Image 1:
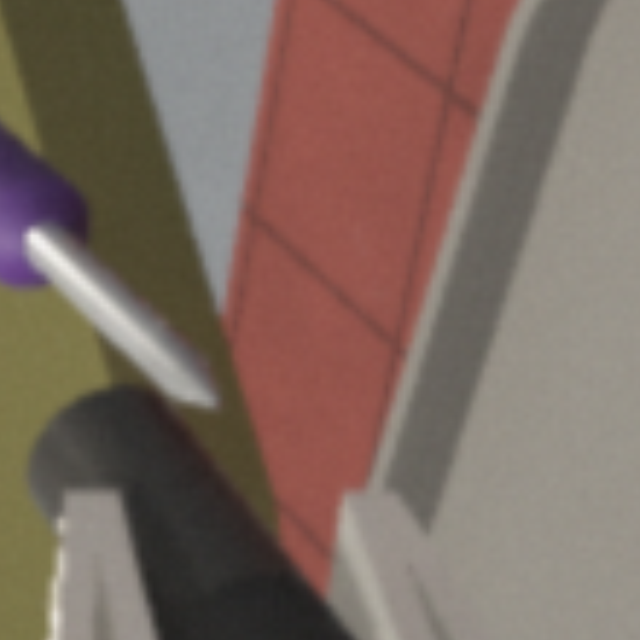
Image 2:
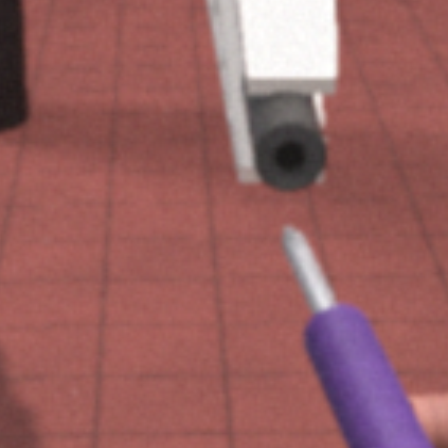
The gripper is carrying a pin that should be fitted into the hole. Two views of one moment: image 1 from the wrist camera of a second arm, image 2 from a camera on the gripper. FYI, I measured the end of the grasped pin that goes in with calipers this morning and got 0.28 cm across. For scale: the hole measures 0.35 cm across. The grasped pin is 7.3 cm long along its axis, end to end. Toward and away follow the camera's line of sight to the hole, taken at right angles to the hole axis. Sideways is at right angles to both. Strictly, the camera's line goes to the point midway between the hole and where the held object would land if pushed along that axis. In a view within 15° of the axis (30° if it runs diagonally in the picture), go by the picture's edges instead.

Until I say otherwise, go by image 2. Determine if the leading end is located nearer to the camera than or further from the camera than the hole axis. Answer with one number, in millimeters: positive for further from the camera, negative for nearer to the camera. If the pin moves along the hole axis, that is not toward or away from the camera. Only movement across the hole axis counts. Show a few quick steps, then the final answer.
Image 2: leading end at [286, 227], hole at [290, 158]
Image 1: leading end at [219, 405], hole at [103, 453]
Let g be the gap along the axis, d the offset away from image 2's camera, and s the offset to the right in image 2
s ≈ -2.1 mm
In image 2 it looks 7.7 mm out along the axis: 0.41 g + 0.91 d + 0.01 s = 7.7
In image 1 it looks -1.6 mm out along the axis: 0.65 g - 0.57 d - 0.51 s = -1.6
Solving: g = 2.4 mm, d = 7.4 mm
Answer: 7.4
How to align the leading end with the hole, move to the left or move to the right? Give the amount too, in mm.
right, 2.1 mm
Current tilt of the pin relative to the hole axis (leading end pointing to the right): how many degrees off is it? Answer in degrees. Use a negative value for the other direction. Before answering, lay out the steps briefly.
Leading end at [286, 227]
30 mm back along its center line: [345, 353]
If it were straight, that would be at [309, 356]
The difference has a component of 35.3 px to the right
At about 9.71 px/mm, that's 35.3 / 9.71 = 3.6 mm
Its rear end leans asin(3.6 / 30) = 7° that way, so its leading end points to the left
Answer: -7
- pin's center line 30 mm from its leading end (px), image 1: [11, 210]
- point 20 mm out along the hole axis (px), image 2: [306, 235]
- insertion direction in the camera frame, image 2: [0.02, -0.57, 0.82]
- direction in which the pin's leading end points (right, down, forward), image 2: [-0.10, -0.56, 0.82]
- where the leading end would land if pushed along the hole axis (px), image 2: [284, 218]
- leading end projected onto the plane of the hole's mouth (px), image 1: [237, 428]
